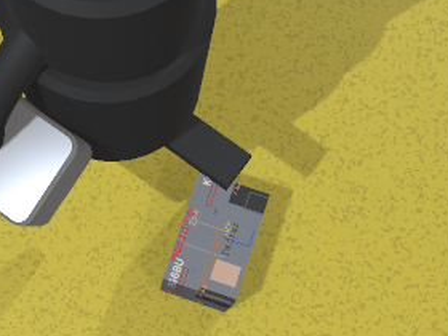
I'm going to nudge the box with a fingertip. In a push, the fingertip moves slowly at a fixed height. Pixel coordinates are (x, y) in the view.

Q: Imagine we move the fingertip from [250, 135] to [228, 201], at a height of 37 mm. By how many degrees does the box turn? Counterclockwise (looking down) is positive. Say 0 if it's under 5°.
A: 0
